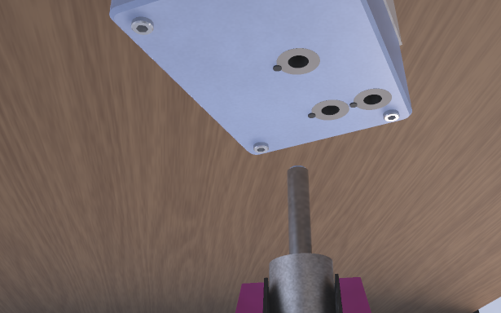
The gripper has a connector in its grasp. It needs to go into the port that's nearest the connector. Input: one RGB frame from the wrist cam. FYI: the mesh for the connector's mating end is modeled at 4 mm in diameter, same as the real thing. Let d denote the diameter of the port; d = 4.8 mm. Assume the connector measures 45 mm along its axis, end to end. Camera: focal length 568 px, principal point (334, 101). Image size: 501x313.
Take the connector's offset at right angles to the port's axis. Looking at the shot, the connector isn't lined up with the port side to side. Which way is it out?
Left

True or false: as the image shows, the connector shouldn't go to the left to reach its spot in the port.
True

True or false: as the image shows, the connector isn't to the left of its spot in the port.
False

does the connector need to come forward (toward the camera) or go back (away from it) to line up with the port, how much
back, 7 mm
